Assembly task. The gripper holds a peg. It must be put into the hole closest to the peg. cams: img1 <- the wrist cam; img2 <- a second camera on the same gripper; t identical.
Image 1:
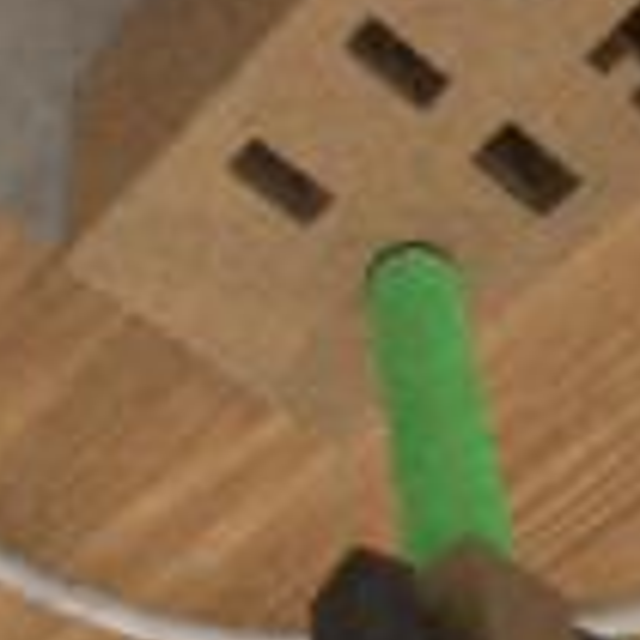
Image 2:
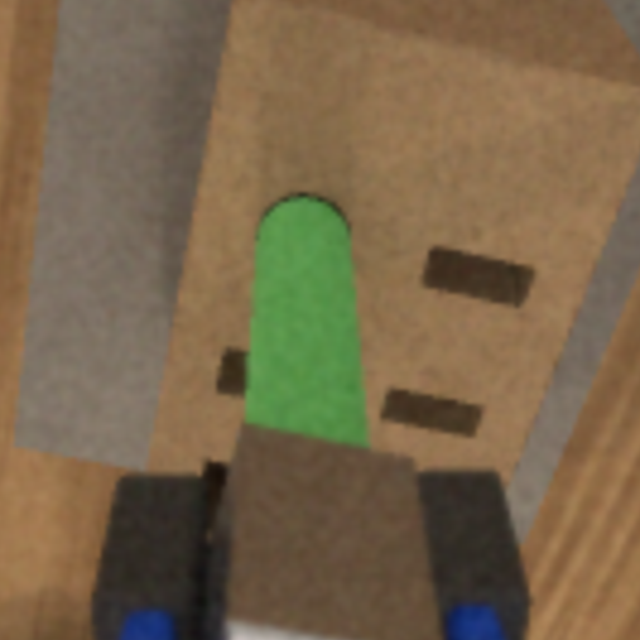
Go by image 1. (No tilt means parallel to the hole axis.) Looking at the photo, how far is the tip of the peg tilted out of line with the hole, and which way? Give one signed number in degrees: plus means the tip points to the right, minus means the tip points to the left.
3°
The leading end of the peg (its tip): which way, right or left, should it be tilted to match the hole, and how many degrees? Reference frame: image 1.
Left, 3°
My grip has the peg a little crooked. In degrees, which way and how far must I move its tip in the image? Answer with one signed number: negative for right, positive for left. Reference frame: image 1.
3°
